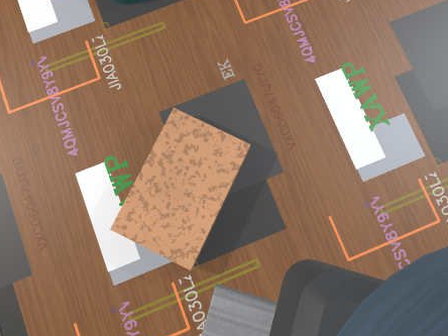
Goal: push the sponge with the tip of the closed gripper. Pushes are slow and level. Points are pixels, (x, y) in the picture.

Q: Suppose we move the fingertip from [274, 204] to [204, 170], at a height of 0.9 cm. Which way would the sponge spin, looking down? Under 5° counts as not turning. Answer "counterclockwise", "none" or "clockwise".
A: counterclockwise
